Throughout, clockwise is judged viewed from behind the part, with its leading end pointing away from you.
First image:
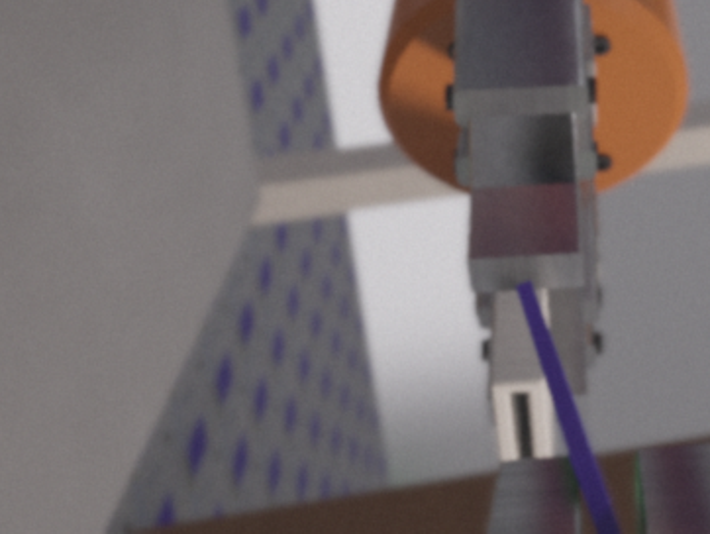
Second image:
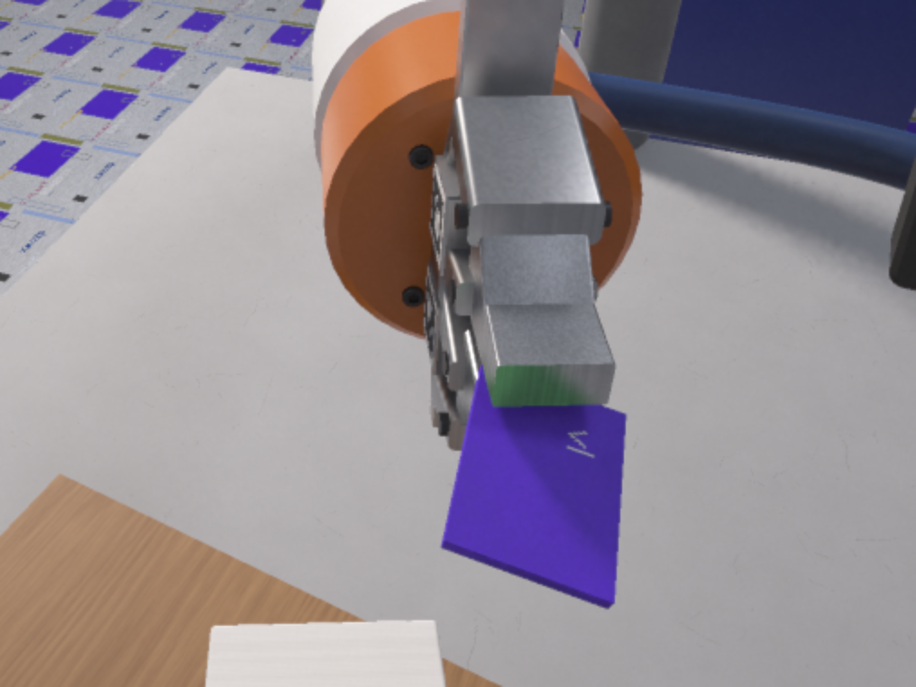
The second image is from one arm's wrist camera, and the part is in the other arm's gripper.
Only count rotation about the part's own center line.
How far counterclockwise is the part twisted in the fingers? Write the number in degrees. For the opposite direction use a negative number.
14
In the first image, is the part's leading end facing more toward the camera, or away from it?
Away
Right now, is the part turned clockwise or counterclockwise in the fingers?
Counterclockwise
